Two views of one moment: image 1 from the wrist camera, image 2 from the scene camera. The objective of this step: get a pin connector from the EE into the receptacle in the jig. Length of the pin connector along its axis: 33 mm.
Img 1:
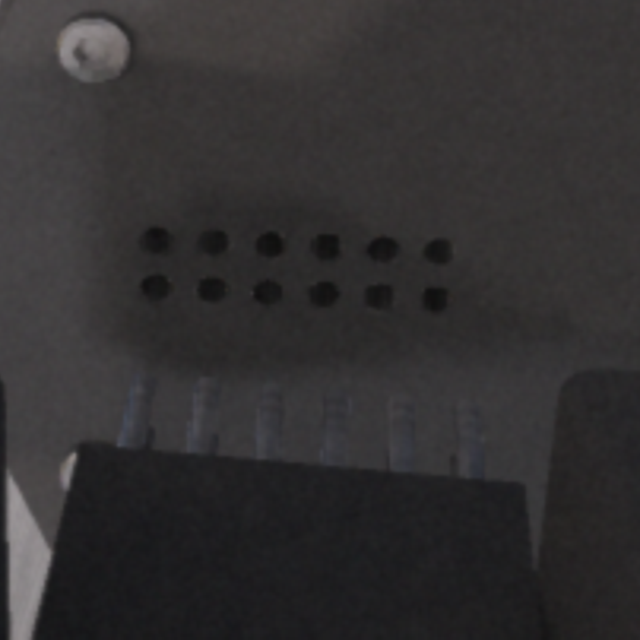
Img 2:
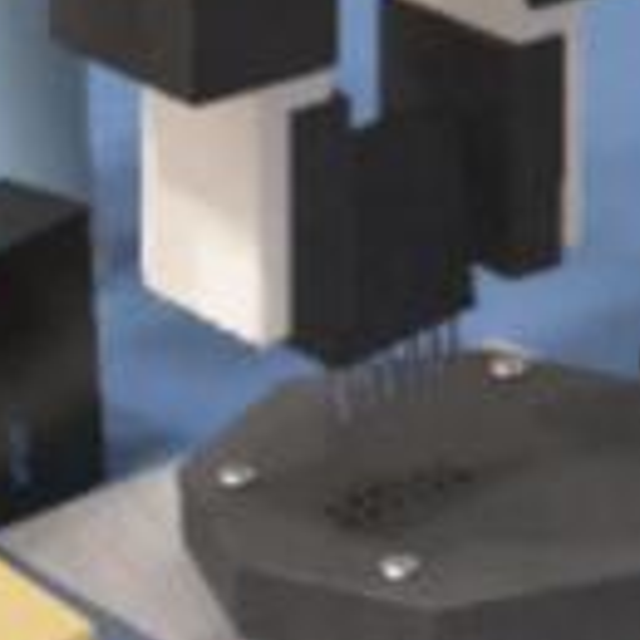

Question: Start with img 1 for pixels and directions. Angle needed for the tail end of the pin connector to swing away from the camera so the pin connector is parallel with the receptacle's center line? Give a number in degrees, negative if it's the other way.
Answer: 0

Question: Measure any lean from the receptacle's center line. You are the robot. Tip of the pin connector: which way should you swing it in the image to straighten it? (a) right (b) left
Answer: b

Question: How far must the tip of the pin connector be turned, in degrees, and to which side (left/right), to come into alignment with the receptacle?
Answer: 4 degrees, left
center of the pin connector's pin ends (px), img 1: (302, 421)
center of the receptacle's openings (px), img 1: (297, 271)
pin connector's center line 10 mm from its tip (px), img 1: (293, 555)
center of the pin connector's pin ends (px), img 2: (392, 387)
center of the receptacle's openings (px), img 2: (397, 493)
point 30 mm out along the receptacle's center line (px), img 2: (387, 269)
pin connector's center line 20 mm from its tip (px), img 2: (377, 240)
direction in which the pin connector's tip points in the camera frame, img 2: [0.12, 0.92, 0.36]
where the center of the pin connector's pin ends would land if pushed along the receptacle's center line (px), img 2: (396, 492)
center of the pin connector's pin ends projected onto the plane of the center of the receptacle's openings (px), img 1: (298, 270)
